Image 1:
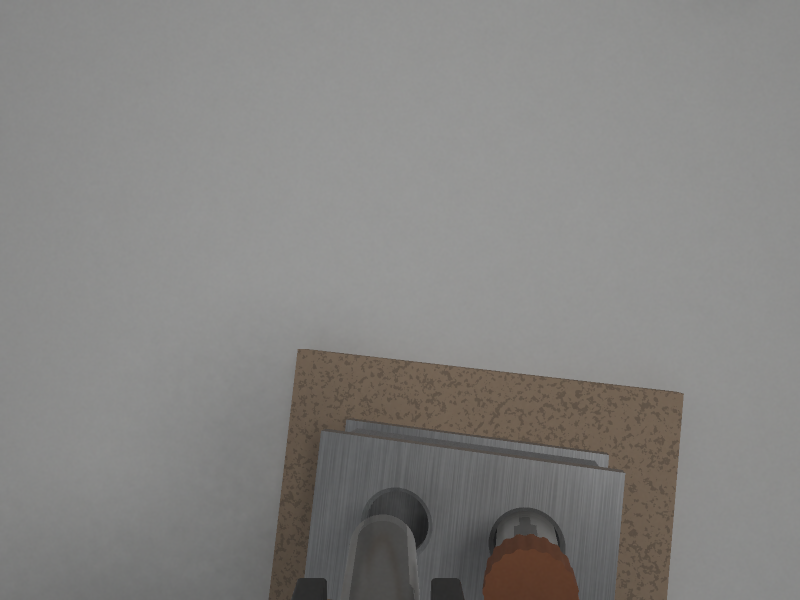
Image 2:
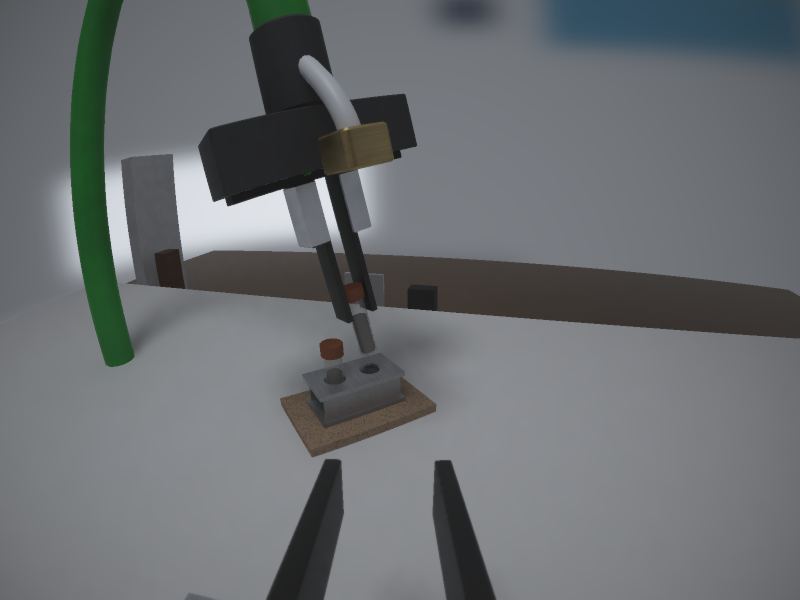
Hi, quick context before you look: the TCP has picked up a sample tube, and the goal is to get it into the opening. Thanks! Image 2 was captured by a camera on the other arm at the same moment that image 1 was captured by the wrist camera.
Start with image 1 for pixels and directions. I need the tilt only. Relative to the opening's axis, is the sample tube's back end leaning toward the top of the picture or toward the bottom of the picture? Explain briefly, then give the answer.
Tip at (382, 545)
20 mm back along its center line: (380, 589)
If it were straight, that would be at (361, 578)
The difference has a component of 10.6 px toward the bottom of the picture
At about 5.58 px/mm, that's 10.6 / 5.58 = 1.9 mm
Its back end leans asin(1.9 / 20) = 5° that way, so its tip points toward the top of the picture
So: Down

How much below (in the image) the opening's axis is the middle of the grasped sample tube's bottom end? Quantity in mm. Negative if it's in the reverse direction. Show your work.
Tip at (382, 545), opening at (396, 524)
Gap along the axis ≈ 16.3 mm
Pushed straight in, it lands at (396, 524)
Its miss has a component of 0.2 px toward the top of the picture
Scale that way ≈ 4.24 px/mm
Offset = 0.2 / 4.24 = 0.0 mm
So: 0.0

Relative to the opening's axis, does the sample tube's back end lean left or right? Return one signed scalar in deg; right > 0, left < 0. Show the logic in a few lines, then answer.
Tip at (382, 545)
20 mm back along its center line: (380, 589)
If it were straight, that would be at (361, 578)
The difference has a component of 19.3 px right
At about 5.3 px/mm, that's 19.3 / 5.3 = 3.6 mm
Its back end leans asin(3.6 / 20) = 10° that way, so its tip points left
So: 10
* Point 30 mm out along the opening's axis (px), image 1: (368, 567)
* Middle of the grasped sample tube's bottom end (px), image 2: (368, 350)
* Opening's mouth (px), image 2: (369, 368)
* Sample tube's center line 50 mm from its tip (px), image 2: (352, 293)
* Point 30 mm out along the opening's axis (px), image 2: (367, 335)
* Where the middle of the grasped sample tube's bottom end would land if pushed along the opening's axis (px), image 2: (369, 368)
